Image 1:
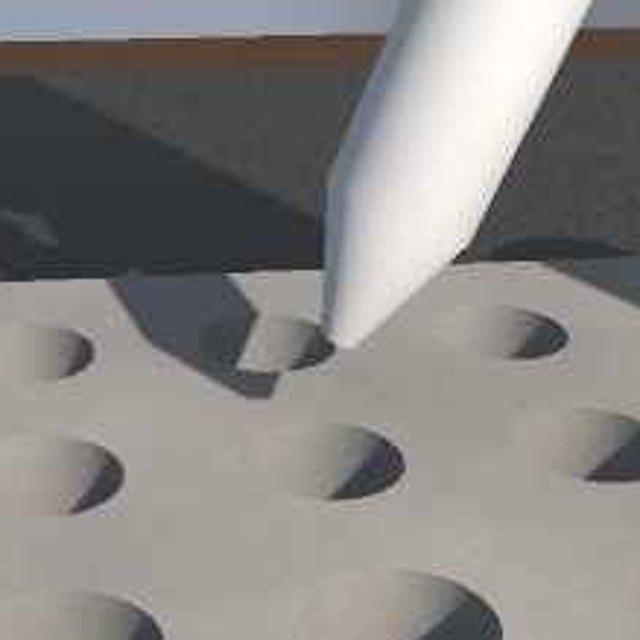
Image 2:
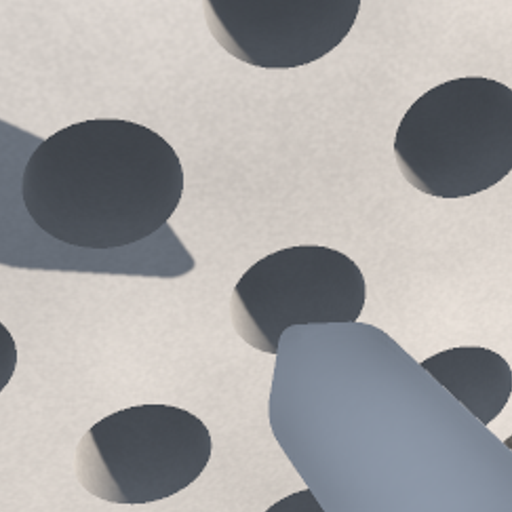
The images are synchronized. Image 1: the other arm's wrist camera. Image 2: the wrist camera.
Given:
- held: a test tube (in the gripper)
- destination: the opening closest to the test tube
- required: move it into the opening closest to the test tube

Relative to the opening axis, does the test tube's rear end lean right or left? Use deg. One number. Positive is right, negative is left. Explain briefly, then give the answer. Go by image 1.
Tip at (338, 340)
30 mm back along its center line: (474, 46)
If it were straight, that would be at (371, 28)
The difference has a component of 106.6 px right
At about 10.79 px/mm, that's 106.6 / 10.79 = 9.9 mm
Its rear end leans asin(9.9 / 30) = 19° that way, so its tip points left
=> 19
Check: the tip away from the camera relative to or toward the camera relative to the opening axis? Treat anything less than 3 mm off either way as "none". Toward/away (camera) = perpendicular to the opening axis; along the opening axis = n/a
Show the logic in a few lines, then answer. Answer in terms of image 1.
Image 1: tip at (338, 340), opening at (323, 458)
Image 2: tip at (294, 340), opening at (298, 301)
Let g be the gap along the axis, d the offset away from image 1's camera, and s the offset to the right in image 1
s ≈ 0.3 mm
In image 1 it looks 12.5 mm out along the axis: 0.88 g + 0.47 d = 12.5
In image 2 it looks 4.3 mm out along the axis: 0.65 g - 0.7 d - 0.28 s = 4.3
Solving: g = 11.7 mm, d = 4.6 mm
=> Away
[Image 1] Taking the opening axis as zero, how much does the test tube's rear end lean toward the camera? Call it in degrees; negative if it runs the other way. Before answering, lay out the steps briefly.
If it were straight, the test tube would be seen about 67° from end-on
It's seen about 76° from end-on
Its rear end leans 76 - 67 = 9° away from the camera, so its tip points toward the camera
=> -9
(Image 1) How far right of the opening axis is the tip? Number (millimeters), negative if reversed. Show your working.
Tip at (338, 340), opening at (323, 458)
Gap along the axis ≈ 11.7 mm
Pushed straight in, it lands at (327, 439)
Its miss has a component of 2.7 px right
Scale that way ≈ 8.98 px/mm
Offset = 2.7 / 8.98 = 0.3 mm
=> 0.3
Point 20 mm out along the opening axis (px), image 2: (322, 415)
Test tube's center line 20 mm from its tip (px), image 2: (359, 417)
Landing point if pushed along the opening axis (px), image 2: (282, 278)
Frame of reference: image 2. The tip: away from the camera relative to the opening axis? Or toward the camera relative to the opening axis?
Toward
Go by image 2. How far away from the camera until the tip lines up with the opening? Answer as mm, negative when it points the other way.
4.4
